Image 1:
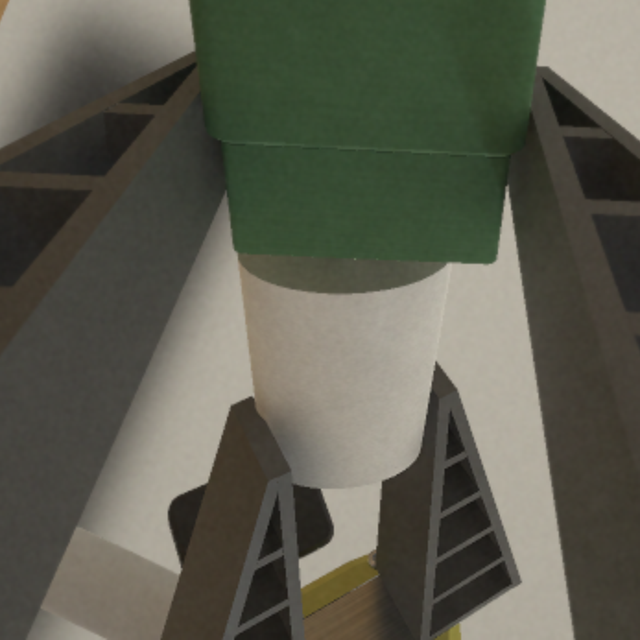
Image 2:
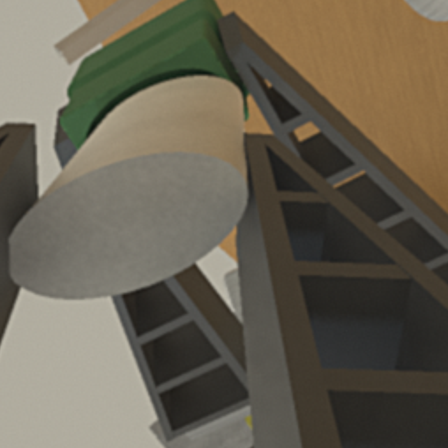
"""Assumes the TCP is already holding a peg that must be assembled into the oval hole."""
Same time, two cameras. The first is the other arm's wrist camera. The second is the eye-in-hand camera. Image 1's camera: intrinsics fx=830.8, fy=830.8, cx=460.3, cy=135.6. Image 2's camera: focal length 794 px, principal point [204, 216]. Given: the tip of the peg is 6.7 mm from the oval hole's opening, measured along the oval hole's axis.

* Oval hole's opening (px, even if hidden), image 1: [371, 212]
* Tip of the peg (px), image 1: [347, 248]
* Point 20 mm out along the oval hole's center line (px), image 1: [369, 312]
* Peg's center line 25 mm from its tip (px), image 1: [345, 344]
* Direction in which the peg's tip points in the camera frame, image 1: [0.11, -0.72, -0.69]
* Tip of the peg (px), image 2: [167, 124]
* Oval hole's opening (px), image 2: [154, 119]
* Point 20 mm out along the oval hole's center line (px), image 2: [147, 156]
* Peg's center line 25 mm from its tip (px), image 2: [154, 154]
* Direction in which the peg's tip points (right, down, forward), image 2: [0.04, -0.31, 0.95]
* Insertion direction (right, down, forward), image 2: [0.00, -0.44, 0.90]
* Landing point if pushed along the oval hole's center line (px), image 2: [168, 112]
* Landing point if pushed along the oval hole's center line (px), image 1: [347, 213]

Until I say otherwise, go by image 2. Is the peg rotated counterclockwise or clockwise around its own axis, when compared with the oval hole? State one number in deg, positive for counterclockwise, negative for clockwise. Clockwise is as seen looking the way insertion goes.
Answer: -7

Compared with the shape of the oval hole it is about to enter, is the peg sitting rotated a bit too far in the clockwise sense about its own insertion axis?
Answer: Yes

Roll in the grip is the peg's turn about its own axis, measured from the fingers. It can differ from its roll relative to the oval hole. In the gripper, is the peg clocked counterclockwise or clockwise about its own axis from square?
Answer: Counterclockwise

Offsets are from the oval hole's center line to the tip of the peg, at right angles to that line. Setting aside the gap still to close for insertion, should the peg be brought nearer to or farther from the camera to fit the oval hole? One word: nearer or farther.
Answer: farther

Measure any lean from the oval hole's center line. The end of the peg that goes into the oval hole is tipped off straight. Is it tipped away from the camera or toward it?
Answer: away

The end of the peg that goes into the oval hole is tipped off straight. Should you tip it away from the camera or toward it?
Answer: toward
